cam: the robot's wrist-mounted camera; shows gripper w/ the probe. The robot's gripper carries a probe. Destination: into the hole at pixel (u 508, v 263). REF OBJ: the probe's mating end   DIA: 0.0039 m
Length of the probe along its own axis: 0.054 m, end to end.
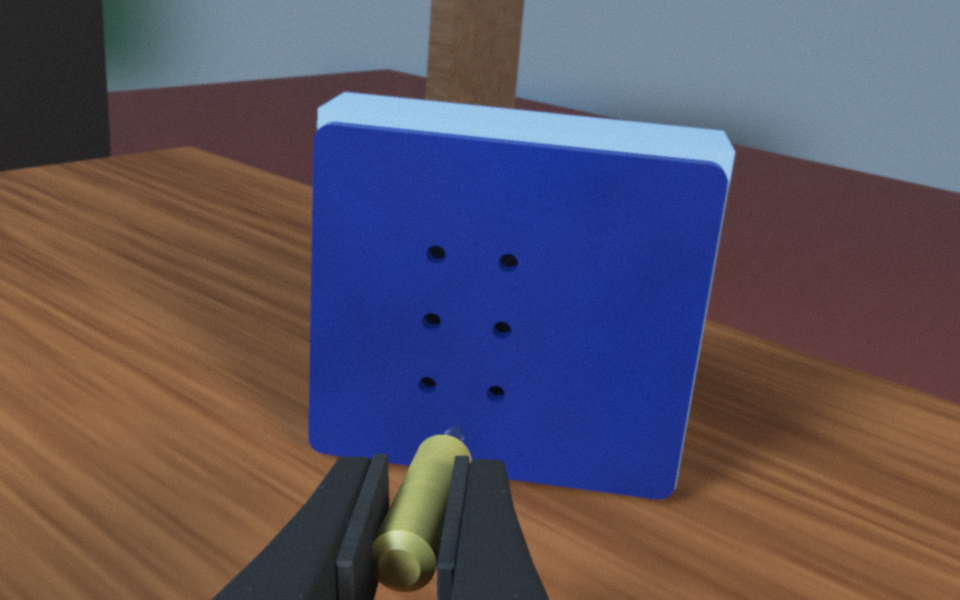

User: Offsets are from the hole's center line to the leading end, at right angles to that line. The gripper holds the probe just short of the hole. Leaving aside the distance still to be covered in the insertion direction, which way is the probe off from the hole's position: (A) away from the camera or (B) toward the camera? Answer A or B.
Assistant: A
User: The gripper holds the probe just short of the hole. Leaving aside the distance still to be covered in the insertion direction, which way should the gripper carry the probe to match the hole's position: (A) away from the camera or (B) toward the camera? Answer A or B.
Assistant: B
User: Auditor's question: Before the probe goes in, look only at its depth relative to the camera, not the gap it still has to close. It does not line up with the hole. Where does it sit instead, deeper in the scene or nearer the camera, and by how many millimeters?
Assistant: Deeper in the scene, 11 mm
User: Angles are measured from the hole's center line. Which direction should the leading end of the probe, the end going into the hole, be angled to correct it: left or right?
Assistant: left
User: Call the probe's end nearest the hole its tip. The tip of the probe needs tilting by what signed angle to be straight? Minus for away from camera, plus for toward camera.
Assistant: +5°
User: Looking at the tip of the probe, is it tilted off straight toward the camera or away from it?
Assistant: Away
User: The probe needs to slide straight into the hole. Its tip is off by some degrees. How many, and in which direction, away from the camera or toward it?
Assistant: 5 degrees, away from the camera.
